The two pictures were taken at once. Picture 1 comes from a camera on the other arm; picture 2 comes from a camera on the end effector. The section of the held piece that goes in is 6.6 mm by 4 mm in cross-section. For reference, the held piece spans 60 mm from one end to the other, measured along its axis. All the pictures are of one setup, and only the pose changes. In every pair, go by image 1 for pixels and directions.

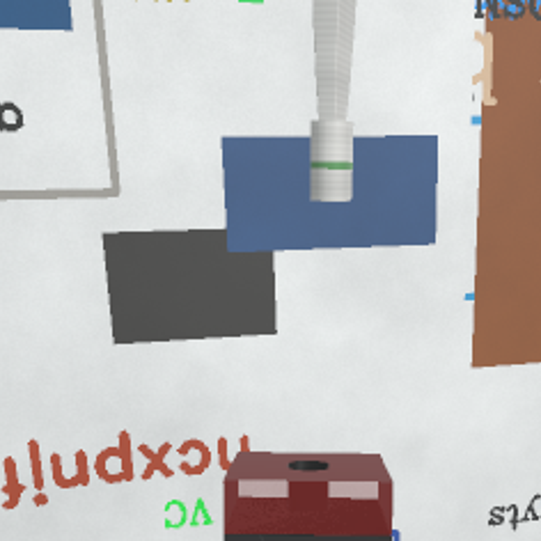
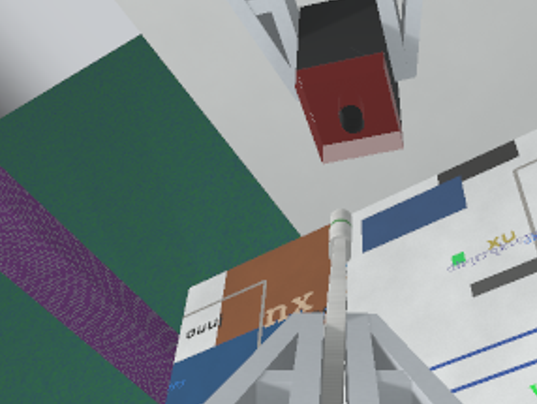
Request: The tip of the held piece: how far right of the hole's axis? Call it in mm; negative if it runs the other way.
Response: 2.2
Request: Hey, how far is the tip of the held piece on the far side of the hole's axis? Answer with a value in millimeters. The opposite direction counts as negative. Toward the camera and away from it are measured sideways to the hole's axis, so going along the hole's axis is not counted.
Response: -0.4
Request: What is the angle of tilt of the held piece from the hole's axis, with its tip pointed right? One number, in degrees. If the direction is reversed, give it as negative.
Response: 0
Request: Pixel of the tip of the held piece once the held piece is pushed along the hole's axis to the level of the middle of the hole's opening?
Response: (327, 466)

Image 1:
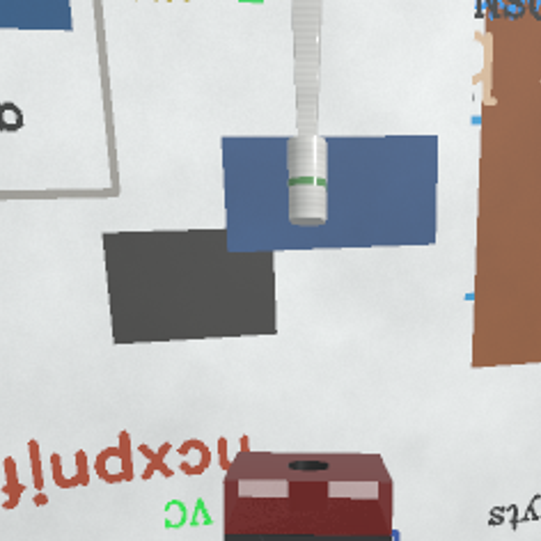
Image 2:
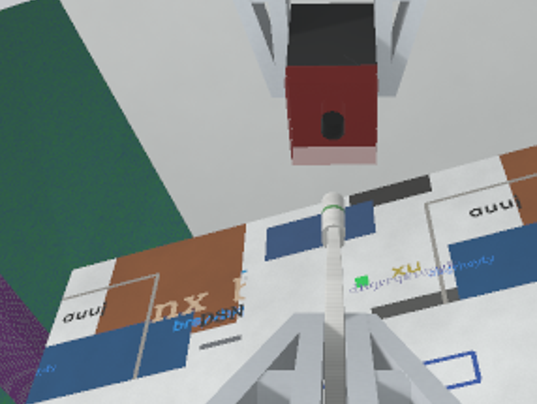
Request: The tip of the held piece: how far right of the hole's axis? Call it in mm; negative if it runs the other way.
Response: -0.4
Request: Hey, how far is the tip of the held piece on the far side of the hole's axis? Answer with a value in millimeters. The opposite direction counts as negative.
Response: -3.6
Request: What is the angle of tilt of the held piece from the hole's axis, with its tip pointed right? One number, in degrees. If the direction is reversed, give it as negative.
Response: 1
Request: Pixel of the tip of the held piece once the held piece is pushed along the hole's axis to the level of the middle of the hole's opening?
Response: (305, 470)

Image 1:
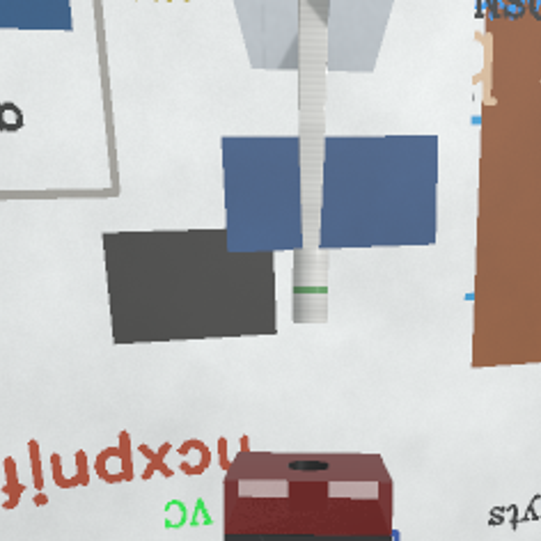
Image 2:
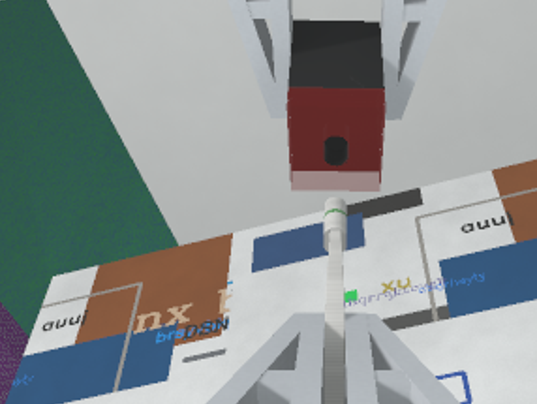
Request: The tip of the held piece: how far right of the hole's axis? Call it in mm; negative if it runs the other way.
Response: 0.0
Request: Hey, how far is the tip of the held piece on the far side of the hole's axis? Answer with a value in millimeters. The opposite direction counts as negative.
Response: 0.0
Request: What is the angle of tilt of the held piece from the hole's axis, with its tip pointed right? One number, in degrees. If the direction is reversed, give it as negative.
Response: 0
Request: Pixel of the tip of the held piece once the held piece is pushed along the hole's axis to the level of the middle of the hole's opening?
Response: (308, 465)

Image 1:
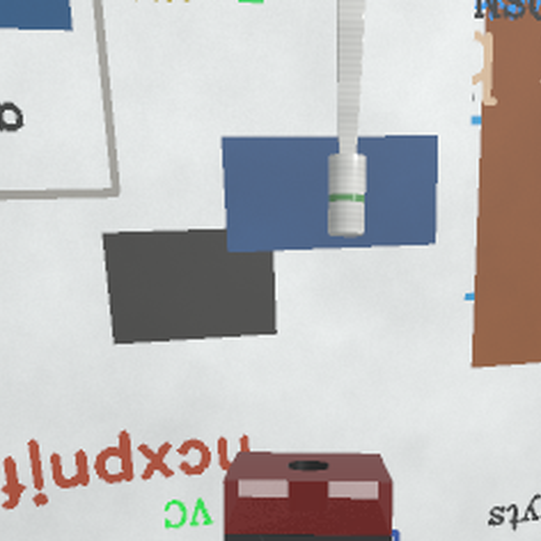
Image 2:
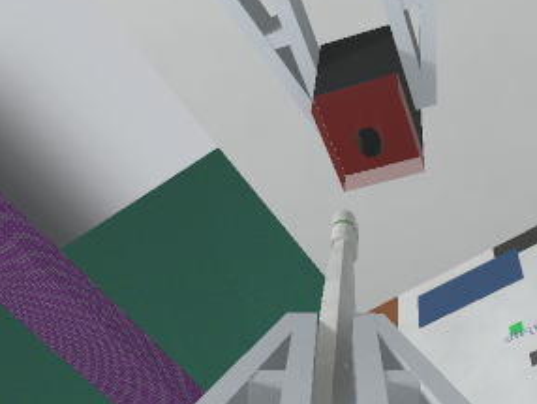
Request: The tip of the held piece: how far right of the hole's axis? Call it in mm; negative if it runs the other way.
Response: 3.9
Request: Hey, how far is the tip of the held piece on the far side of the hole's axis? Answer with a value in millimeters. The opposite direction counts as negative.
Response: -0.4
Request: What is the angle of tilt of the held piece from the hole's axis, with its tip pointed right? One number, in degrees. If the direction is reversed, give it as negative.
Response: 0
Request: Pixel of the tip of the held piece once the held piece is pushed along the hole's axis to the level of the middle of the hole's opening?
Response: (341, 466)
